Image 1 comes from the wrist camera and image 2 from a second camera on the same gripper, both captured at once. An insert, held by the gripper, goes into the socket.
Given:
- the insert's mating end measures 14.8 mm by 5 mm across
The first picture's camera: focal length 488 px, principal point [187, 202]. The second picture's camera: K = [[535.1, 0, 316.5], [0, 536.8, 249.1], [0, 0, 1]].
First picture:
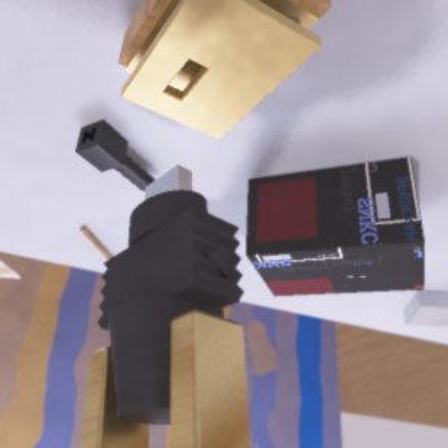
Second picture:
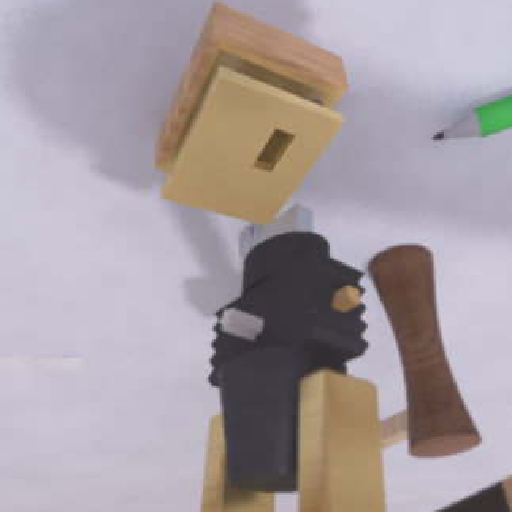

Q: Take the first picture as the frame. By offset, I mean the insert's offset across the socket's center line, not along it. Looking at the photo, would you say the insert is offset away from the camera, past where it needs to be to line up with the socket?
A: Yes

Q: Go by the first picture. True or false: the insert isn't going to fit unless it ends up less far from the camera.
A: True

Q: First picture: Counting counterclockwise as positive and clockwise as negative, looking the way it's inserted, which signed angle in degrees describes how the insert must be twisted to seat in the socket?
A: 11.0°

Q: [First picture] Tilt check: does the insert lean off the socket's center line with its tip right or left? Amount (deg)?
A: 5.3 deg left

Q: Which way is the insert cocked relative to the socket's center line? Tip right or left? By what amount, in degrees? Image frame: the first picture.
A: 5.3 deg left

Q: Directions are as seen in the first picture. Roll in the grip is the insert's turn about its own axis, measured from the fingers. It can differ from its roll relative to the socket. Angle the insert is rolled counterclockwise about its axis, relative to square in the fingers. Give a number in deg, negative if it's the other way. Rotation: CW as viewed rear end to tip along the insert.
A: 0.0

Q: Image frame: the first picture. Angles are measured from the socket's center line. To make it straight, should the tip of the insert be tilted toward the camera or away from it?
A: The tip should be tilted 3.9° toward the camera.

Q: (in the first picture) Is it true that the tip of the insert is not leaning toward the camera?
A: Yes
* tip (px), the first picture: [168, 179]
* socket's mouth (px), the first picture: [185, 81]
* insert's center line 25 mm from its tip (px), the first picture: [166, 259]
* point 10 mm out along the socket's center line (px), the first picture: [181, 106]
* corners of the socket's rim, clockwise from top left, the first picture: [189, 60], [208, 69], [181, 100], [163, 92]
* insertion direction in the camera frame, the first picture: [0.09, -0.86, 0.50]
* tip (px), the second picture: [286, 219]
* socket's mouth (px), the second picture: [273, 152]
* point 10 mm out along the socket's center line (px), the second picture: [275, 176]
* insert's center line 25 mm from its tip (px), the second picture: [284, 308]
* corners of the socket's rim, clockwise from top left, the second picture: [276, 129], [295, 136], [271, 173], [252, 167]
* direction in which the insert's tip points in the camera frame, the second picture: [-0.01, -0.84, 0.55]
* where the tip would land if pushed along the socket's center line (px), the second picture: [278, 136]
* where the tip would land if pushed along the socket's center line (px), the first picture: [179, 94]

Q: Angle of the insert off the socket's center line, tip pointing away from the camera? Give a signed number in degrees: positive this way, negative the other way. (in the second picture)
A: -3.3

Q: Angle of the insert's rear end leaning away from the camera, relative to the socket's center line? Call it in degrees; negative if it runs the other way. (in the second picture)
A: 3.3

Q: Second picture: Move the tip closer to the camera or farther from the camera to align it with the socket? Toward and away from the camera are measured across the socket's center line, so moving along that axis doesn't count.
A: farther

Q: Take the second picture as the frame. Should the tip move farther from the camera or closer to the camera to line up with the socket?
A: farther
